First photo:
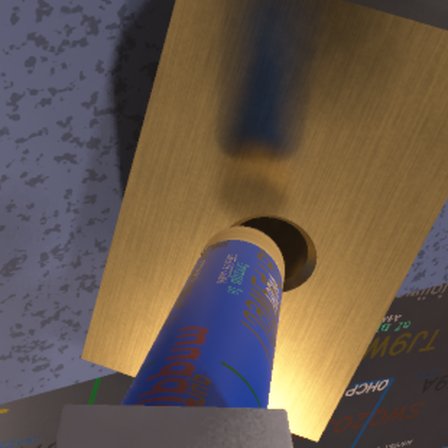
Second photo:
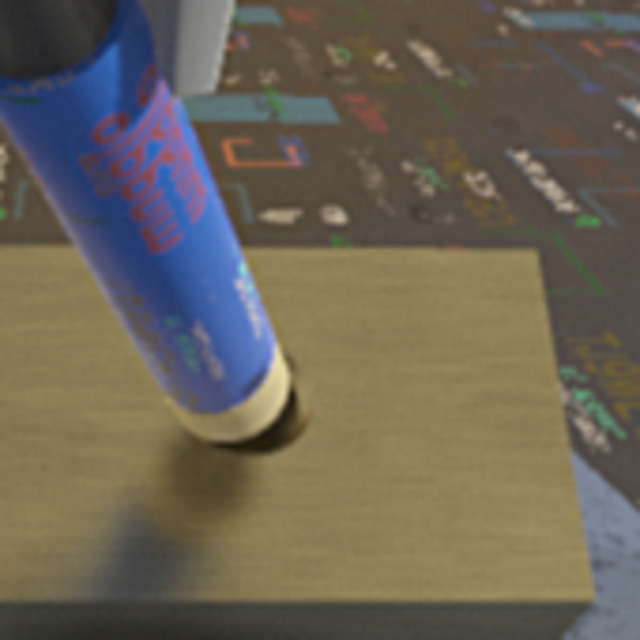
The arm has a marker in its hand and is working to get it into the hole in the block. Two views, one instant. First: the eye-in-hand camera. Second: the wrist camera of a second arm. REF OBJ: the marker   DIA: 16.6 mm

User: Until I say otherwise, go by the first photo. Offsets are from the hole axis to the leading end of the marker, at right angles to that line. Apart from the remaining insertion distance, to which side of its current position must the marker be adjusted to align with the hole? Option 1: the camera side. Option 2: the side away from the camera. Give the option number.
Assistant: 2
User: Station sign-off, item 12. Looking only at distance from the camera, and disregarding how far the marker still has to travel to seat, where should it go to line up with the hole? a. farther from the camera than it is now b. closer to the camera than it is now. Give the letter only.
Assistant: a
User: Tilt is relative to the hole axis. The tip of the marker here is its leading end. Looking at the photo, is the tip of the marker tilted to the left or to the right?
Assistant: To the right.
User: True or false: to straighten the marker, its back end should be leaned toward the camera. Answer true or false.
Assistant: false
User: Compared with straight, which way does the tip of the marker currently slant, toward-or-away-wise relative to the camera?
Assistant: Away from the camera
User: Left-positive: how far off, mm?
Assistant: 4.8 mm
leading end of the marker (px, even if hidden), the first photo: (242, 265)
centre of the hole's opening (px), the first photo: (267, 254)
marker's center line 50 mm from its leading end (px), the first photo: (204, 386)
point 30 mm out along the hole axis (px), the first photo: (257, 358)
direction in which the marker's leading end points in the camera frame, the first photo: [0.23, -0.08, 0.97]
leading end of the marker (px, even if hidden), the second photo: (230, 389)
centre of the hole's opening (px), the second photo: (245, 398)
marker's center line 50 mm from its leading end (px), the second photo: (135, 197)
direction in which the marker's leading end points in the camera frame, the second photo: [0.29, 0.28, 0.91]
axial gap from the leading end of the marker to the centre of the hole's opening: 11.3 mm
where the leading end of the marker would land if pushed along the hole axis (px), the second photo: (221, 430)
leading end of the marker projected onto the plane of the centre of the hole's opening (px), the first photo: (247, 232)
